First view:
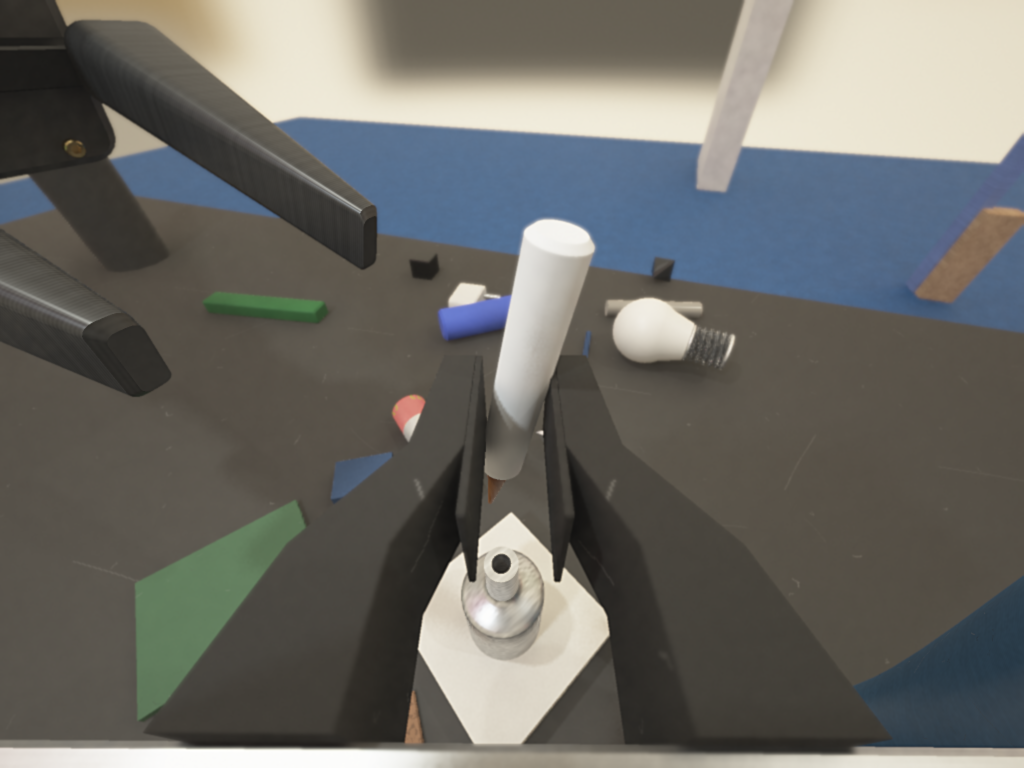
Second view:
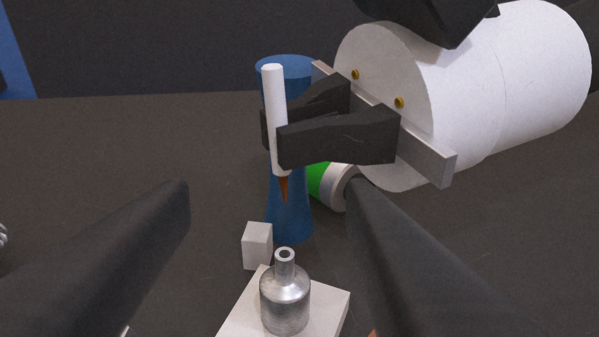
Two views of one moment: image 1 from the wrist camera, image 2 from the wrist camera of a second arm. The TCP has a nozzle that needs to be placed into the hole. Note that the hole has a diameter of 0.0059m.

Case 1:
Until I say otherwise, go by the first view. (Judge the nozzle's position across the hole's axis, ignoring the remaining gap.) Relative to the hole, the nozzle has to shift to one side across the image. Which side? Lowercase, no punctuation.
right
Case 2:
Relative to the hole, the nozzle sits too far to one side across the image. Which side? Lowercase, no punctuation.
left
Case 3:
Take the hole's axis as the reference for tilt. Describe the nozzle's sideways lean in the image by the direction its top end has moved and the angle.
Right, 10°
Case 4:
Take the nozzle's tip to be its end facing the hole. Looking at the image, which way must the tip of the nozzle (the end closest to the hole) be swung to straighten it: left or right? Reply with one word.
right
